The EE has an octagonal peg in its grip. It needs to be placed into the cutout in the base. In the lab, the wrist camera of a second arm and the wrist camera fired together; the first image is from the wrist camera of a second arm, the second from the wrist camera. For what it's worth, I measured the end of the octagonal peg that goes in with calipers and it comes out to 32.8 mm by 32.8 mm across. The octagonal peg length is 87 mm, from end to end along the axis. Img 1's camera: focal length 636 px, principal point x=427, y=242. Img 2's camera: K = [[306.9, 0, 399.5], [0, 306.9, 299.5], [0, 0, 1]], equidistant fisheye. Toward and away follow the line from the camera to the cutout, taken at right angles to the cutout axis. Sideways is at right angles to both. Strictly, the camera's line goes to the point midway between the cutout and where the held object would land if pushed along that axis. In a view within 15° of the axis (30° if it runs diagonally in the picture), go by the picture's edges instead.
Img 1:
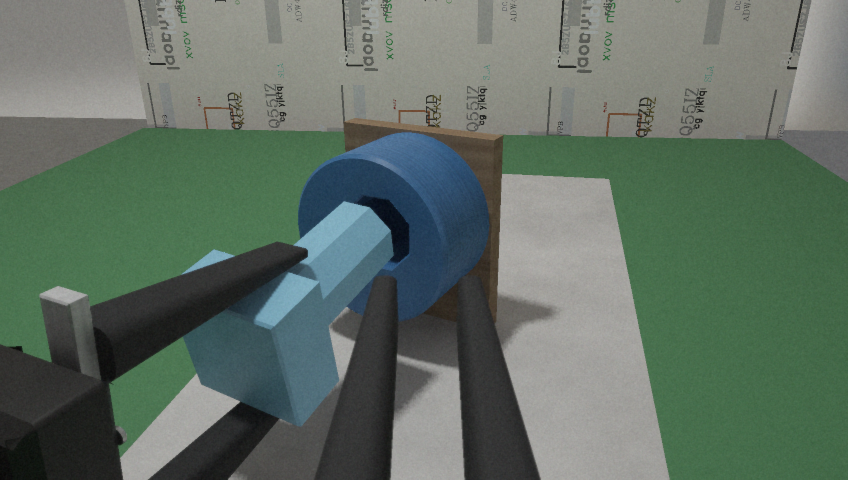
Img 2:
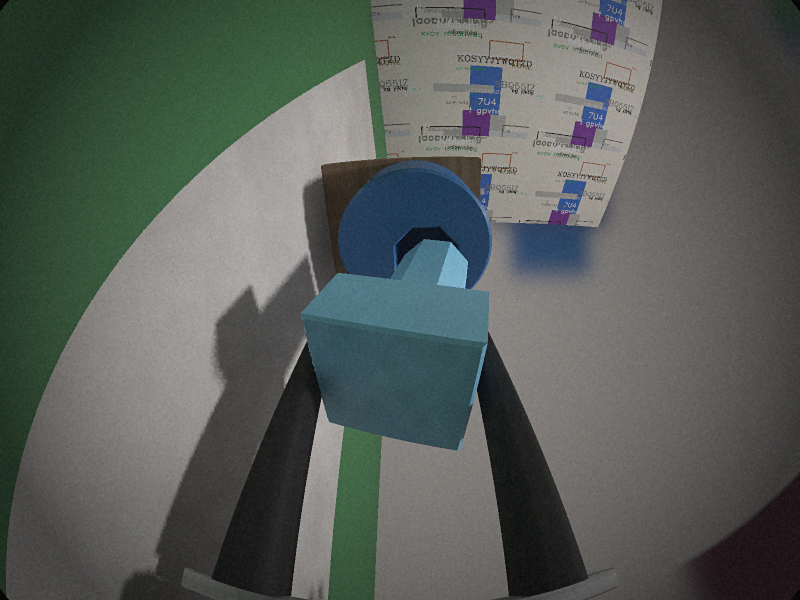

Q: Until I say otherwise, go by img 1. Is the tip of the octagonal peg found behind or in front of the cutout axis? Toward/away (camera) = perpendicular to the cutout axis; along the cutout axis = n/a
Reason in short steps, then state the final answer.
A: Img 1: leading end at x=362, y=233, cutout at x=376, y=233
Img 2: leading end at x=435, y=268, cutout at x=426, y=257
Let g be the gap along the axis, d the offset away from img 1's camera, and s the offset downward in img 1
s ≈ -3.2 mm
In img 1 it looks 5.6 mm out along the axis: 0.64 g + 0.76 d + 0.01 s = 5.6
In img 2 it looks 6.2 mm out along the axis: 0.39 g - 0.76 d + 0.51 s = 6.2
Solving: g = 13.1 mm, d = -3.6 mm
Answer: In front
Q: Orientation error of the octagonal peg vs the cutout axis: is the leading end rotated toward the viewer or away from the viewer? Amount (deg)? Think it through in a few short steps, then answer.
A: If it were straight, the octagonal peg would be seen about 41° from end-on
It's seen about 48° from end-on
Its tail end leans 48 - 41 = 7° away from the viewer, so its leading end points toward the viewer
Answer: Toward, 7°
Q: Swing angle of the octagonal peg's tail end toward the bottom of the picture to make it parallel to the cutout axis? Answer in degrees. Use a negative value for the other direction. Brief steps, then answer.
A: Leading end at x=362, y=233
50 mm back along its center line: x=295, y=298
If it were straight, that would be at x=290, y=277
The difference has a component of 21.0 px toward the bottom of the picture
At about 2.52 px/mm, that's 21.0 / 2.52 = 8.3 mm
Its tail end leans asin(8.3 / 50) = 10° that way, so its leading end points toward the top of the picture
Answer: -10
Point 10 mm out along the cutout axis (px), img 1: x=365, y=240
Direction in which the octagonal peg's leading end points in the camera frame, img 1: [0.47, -0.53, 0.71]
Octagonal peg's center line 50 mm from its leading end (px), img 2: x=415, y=324
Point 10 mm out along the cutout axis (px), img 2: x=426, y=264
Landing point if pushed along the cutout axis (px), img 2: x=434, y=259
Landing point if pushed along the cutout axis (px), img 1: x=378, y=224
